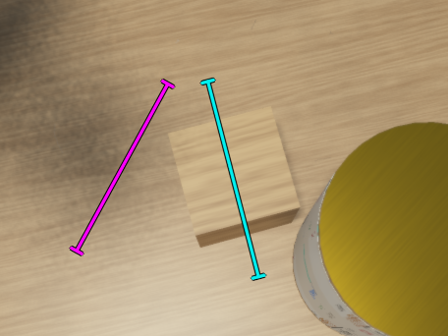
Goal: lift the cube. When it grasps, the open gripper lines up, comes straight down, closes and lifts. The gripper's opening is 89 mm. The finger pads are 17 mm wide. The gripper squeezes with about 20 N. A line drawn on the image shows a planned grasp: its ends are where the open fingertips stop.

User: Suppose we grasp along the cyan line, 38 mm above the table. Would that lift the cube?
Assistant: Yes
